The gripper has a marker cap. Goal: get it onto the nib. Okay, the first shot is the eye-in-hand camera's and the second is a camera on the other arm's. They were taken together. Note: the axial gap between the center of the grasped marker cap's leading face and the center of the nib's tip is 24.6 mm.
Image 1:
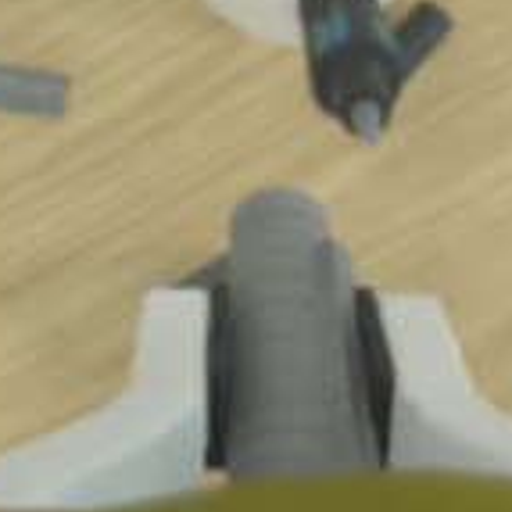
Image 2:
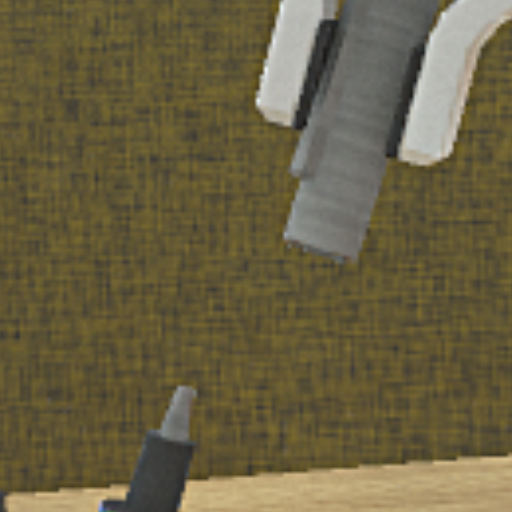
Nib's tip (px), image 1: (371, 138)
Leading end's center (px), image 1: (279, 224)
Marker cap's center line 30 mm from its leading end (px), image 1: (289, 437)
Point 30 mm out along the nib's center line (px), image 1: (402, 262)
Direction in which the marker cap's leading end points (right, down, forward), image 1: [0.00, -0.56, 0.83]
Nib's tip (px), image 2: (186, 387)
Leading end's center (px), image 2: (318, 252)
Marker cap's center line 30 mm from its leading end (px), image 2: (381, 57)
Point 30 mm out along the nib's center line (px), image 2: (245, 191)
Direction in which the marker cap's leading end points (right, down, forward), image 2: [-0.30, 0.95, -0.11]
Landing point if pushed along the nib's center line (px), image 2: (270, 415)
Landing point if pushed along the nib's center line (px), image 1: (273, 128)

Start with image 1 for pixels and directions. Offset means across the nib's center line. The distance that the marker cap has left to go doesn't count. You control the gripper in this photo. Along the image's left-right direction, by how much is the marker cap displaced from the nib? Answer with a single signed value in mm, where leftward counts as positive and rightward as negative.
+12.8 mm

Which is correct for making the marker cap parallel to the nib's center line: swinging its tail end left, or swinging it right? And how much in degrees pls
Right, 1 deg

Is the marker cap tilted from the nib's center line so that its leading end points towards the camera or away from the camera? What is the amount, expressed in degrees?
Towards, 7 deg

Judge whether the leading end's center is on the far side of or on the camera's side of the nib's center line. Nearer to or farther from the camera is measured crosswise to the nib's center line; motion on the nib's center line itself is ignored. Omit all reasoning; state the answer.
Camera's side

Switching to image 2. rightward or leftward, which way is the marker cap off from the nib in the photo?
rightward

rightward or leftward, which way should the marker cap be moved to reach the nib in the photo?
leftward
